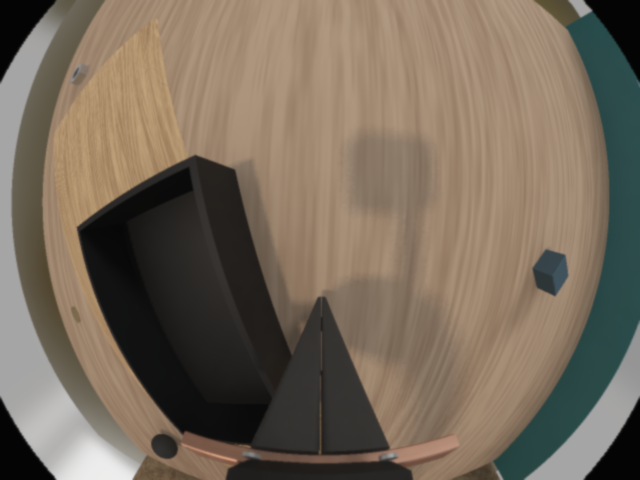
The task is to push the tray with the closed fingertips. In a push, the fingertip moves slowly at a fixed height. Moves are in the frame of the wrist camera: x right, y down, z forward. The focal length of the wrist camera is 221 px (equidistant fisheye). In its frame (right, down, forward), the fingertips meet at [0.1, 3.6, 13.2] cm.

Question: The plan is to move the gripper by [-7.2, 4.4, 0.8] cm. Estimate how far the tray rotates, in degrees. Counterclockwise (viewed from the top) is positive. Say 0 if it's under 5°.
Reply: -26
